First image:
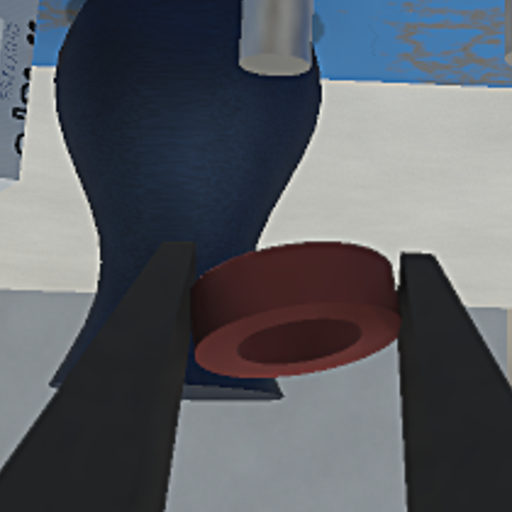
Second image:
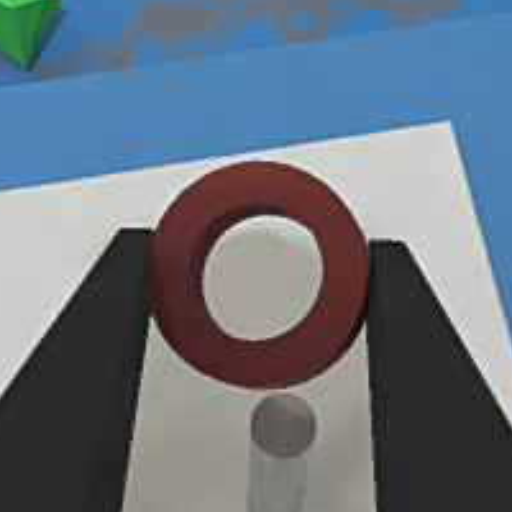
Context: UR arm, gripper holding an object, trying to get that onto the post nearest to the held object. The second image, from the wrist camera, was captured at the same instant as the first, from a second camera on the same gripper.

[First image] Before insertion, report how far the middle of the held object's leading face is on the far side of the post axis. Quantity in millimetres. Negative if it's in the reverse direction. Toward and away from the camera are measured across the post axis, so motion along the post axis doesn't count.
8
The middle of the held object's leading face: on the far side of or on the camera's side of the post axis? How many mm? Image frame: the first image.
far side, 8 mm
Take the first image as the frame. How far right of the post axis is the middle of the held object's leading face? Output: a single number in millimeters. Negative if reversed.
2
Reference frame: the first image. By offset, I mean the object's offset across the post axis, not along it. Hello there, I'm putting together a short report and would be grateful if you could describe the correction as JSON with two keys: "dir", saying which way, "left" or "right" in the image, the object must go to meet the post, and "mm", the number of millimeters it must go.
{"dir": "left", "mm": 2}
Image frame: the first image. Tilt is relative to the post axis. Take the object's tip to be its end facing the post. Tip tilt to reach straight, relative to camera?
13° toward the camera.
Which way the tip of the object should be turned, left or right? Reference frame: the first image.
It should be turned to the right.
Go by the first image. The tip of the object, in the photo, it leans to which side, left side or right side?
left
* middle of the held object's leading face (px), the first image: (290, 282)
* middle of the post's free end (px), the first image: (274, 65)
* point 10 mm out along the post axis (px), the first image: (269, 172)
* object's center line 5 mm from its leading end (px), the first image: (298, 334)
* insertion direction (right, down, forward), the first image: [0.04, -0.95, 0.29]
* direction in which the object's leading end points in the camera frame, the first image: [-0.15, -0.86, 0.49]
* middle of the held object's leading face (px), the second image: (266, 280)
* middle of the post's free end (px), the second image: (283, 425)
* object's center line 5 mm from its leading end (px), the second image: (256, 272)
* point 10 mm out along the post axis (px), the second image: (286, 396)
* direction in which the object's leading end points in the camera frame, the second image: [0.18, 0.29, 0.94]
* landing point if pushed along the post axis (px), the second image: (262, 345)
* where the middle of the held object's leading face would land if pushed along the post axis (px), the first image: (299, 90)
